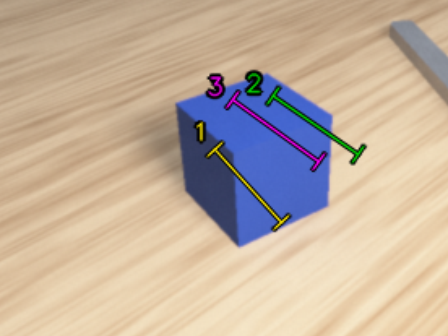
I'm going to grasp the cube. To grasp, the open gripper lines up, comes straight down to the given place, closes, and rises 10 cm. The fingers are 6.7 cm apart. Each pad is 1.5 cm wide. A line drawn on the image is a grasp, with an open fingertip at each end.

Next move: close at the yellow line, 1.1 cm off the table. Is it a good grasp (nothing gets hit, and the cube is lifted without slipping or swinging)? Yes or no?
Yes
